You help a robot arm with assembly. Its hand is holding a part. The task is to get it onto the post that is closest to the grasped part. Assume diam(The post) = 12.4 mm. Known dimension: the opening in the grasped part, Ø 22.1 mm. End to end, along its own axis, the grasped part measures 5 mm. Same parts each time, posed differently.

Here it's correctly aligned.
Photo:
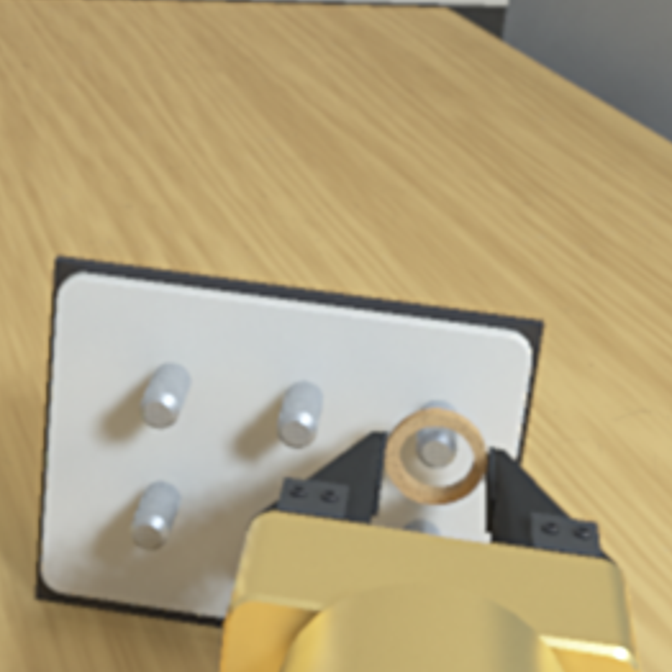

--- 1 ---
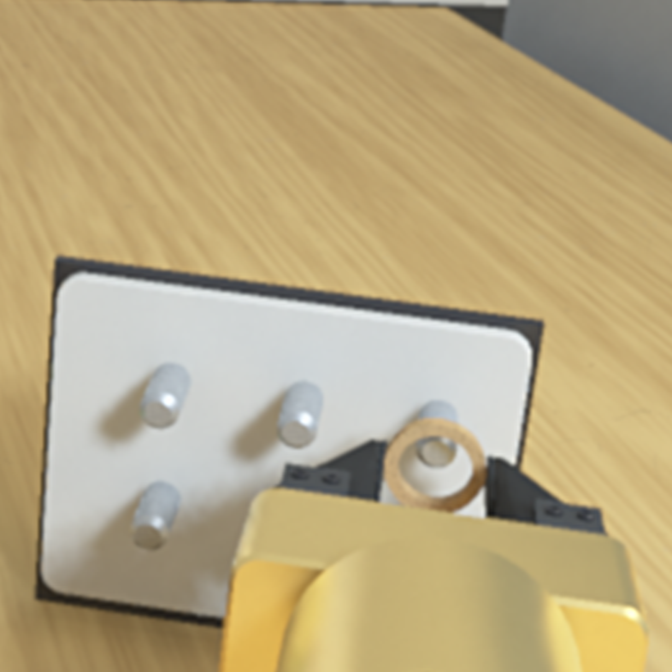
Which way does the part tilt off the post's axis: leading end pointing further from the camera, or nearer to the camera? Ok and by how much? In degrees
0°
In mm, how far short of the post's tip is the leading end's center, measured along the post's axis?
3 mm

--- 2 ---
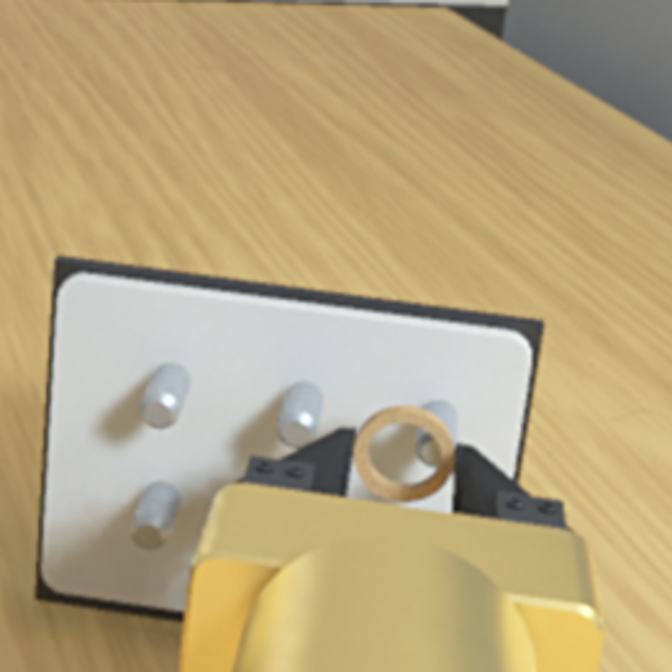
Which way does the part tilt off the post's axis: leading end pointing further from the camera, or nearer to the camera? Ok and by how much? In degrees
0°
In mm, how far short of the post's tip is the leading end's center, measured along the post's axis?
0 mm

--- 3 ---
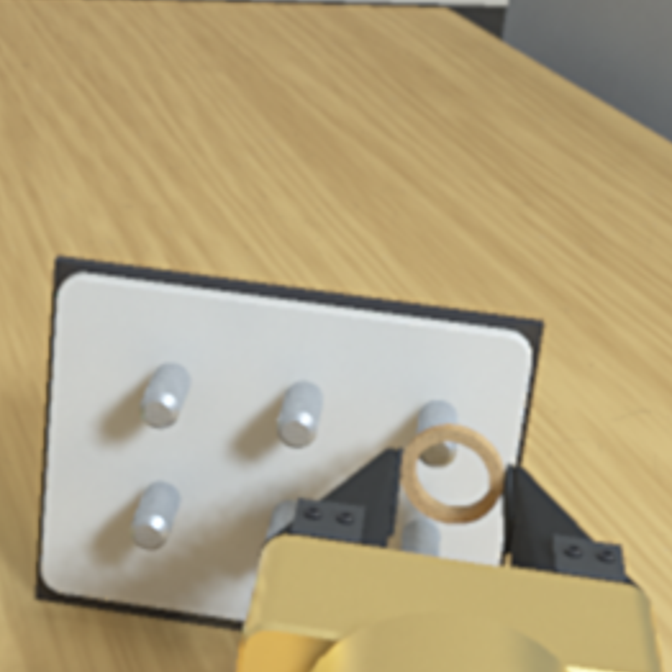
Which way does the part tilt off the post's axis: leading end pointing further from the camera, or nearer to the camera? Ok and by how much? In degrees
2° further
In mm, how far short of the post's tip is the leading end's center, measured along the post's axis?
14 mm

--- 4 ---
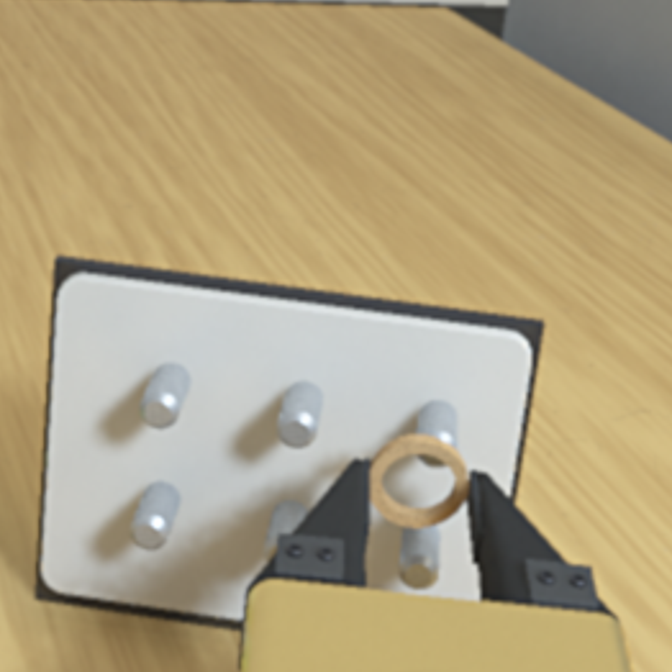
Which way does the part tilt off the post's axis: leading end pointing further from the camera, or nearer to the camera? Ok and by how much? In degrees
5° nearer
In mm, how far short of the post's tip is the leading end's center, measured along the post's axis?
3 mm

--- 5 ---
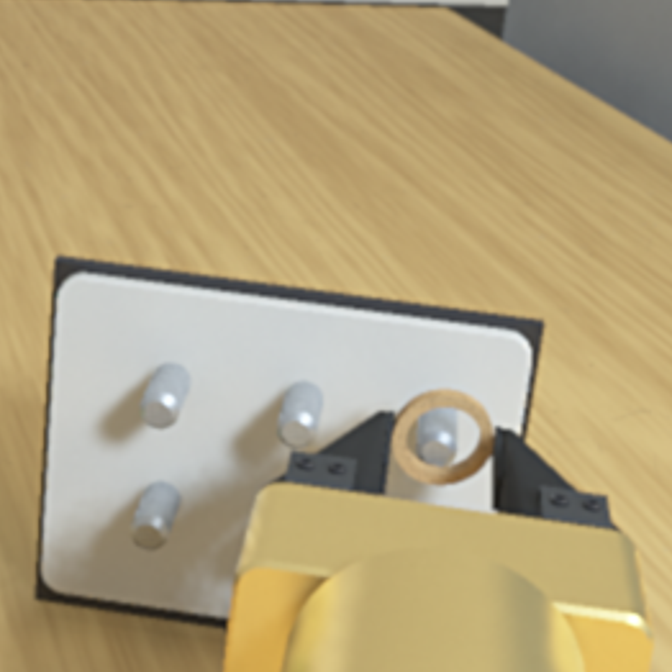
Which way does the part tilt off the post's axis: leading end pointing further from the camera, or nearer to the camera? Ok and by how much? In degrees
2° nearer
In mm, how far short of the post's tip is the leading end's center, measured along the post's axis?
2 mm

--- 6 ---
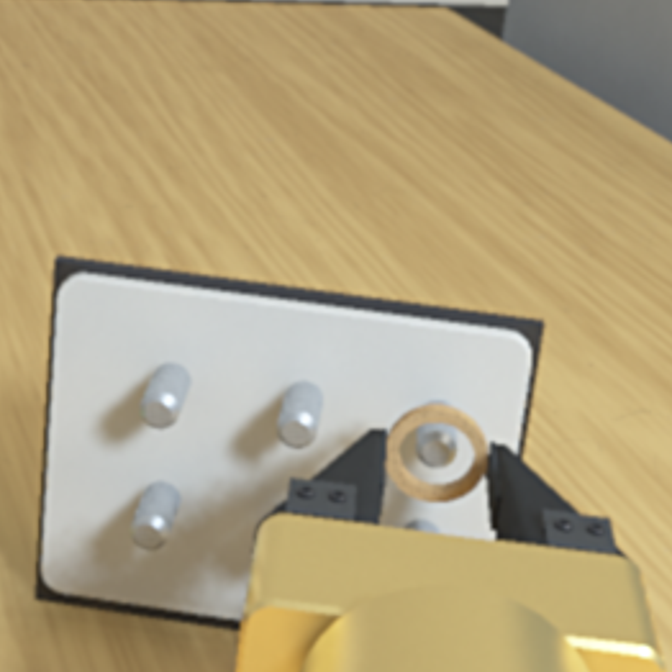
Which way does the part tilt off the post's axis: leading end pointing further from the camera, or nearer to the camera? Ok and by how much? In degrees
0°
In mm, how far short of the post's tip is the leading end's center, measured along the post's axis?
7 mm

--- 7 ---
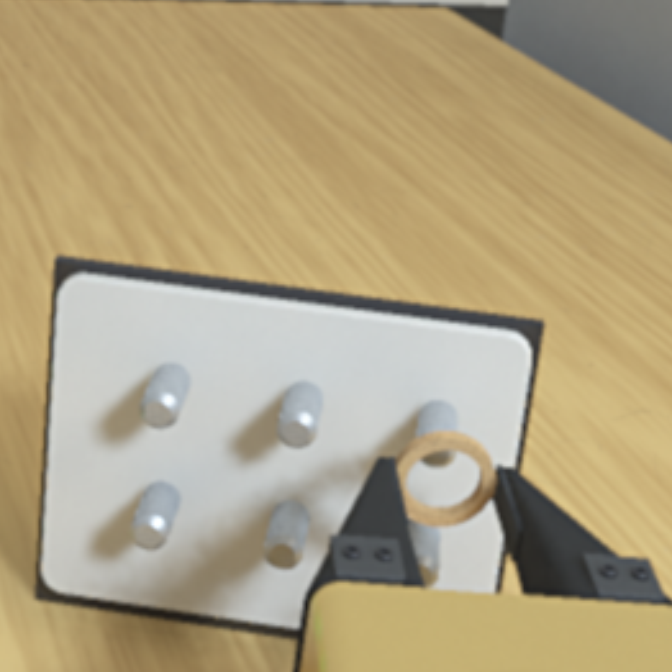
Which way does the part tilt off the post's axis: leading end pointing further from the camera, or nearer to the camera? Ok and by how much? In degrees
4° nearer
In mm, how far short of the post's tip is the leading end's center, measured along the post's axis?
14 mm
